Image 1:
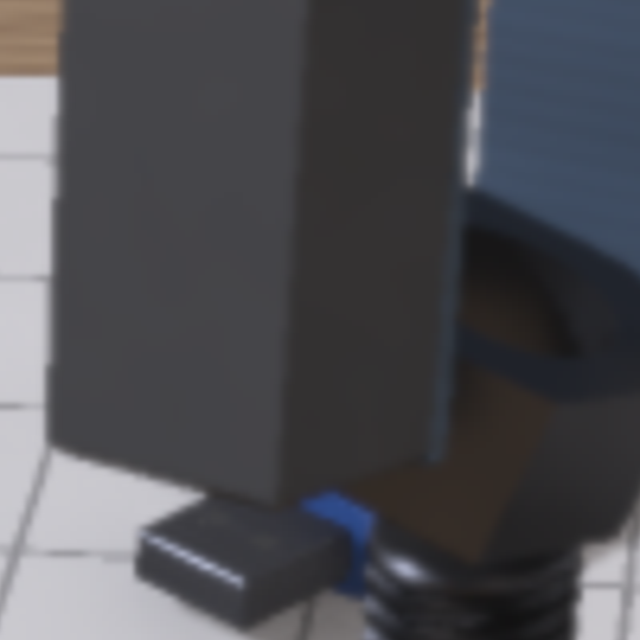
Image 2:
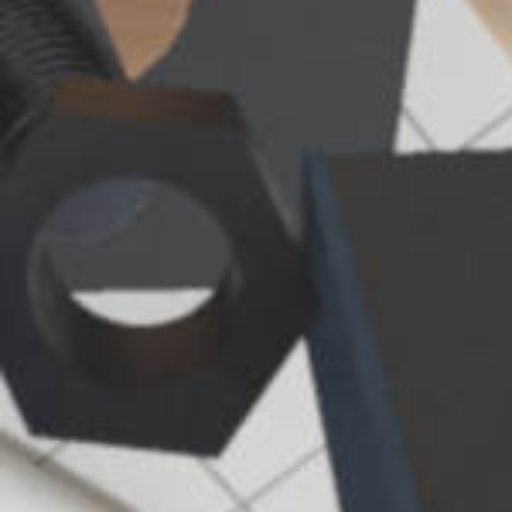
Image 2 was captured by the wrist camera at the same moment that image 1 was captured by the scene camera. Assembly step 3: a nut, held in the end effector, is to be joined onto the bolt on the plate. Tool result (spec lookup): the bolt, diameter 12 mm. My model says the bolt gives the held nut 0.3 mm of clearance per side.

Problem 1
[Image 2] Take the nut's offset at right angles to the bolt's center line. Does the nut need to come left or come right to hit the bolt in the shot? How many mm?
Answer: Left, 2.5 mm
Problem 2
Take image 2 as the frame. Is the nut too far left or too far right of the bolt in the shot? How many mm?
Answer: Right, 2.5 mm
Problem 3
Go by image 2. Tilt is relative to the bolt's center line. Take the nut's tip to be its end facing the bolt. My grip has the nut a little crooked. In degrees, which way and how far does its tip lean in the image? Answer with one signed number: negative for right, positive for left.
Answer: -8°
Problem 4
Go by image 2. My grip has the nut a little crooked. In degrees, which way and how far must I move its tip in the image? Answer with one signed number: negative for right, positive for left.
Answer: 8°
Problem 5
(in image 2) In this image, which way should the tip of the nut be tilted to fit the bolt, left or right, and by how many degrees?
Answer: Left, 8 degrees
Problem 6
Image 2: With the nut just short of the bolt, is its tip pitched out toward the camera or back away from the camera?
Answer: Back away from the camera
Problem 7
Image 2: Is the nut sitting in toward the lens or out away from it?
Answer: out
